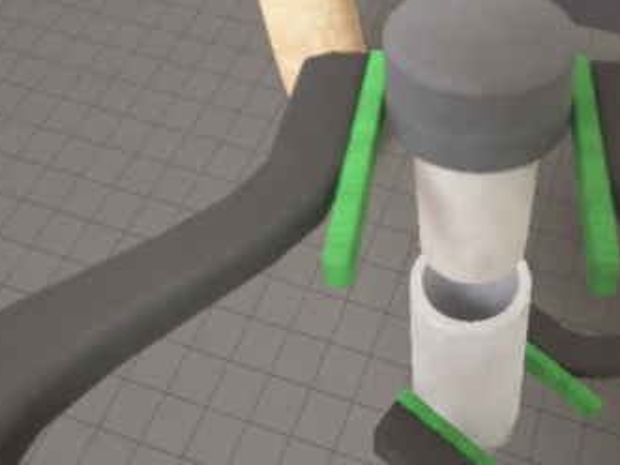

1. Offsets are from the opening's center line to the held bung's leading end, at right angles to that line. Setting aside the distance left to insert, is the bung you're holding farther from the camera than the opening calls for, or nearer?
Nearer
